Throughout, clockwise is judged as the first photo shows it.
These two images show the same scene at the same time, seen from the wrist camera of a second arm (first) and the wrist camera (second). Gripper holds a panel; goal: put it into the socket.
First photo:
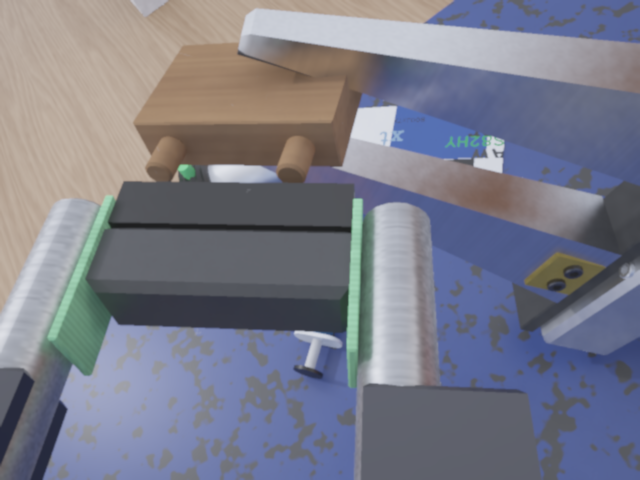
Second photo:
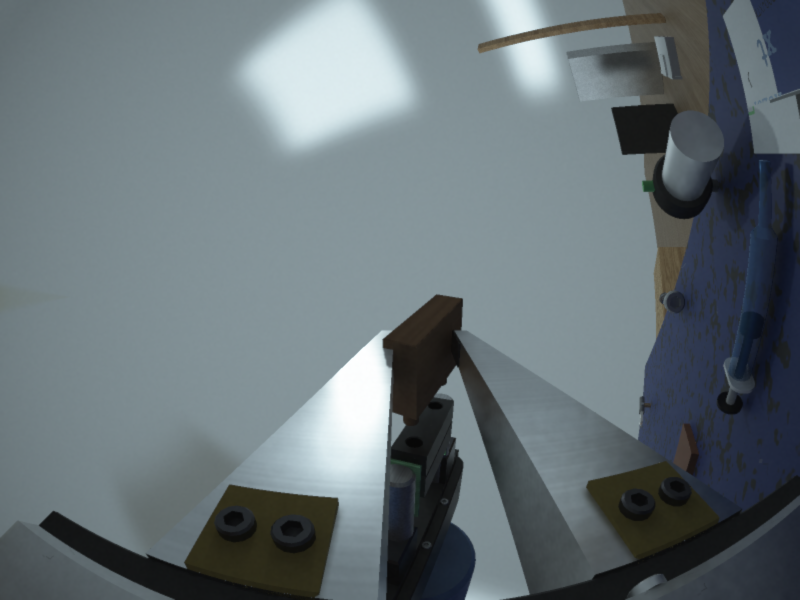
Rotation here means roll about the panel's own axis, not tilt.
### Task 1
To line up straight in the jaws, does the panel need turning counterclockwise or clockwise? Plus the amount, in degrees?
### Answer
Clockwise, 28°

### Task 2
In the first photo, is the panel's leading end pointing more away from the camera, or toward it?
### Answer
Toward

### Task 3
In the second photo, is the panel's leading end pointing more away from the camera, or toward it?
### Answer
Away

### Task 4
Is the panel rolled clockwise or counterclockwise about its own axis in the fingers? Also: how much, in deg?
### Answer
Counterclockwise, 28°
